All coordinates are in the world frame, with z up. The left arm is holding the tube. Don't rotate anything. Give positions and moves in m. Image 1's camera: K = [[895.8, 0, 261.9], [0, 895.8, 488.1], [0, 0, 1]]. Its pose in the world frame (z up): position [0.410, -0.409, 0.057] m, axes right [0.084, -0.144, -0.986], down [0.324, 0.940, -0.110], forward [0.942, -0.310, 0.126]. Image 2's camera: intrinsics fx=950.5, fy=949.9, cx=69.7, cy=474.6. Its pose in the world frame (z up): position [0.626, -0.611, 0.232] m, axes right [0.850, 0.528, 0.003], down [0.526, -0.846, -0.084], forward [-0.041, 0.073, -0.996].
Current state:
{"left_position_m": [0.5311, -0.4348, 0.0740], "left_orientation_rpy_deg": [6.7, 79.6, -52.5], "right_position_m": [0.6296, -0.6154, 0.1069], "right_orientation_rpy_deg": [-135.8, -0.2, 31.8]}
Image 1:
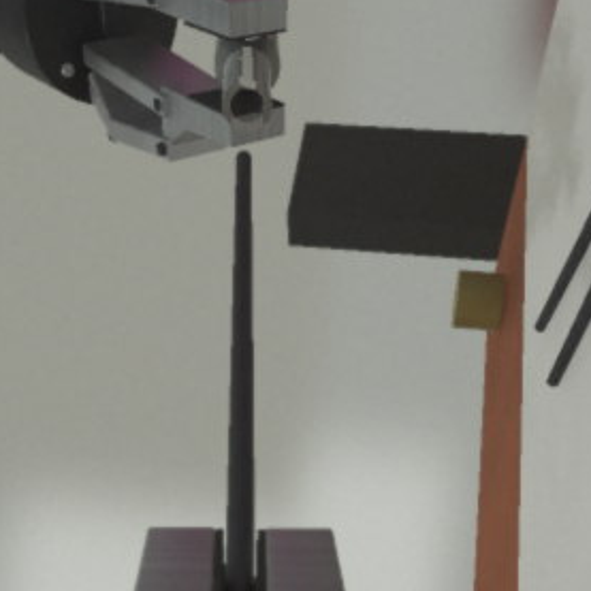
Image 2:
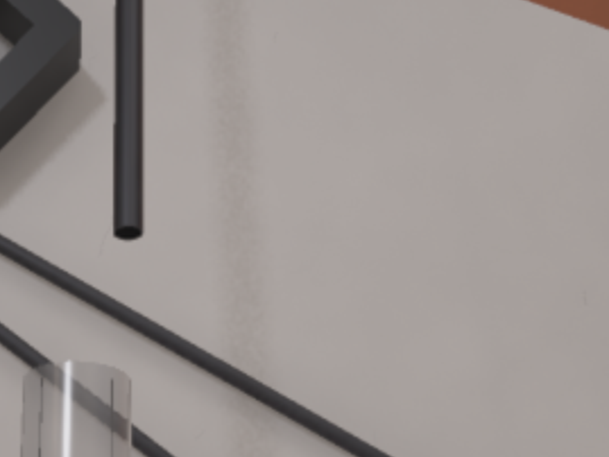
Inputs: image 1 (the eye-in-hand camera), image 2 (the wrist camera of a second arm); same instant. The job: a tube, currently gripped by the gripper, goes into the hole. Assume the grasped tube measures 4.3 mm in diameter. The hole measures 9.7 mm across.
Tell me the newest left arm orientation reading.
[6.7, 79.6, -52.5]
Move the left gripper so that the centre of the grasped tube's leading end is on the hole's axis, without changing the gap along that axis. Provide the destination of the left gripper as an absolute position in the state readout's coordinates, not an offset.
[0.5254, -0.4384, 0.0730]
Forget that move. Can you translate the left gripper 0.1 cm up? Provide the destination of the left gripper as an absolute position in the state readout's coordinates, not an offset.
[0.5311, -0.4348, 0.0750]
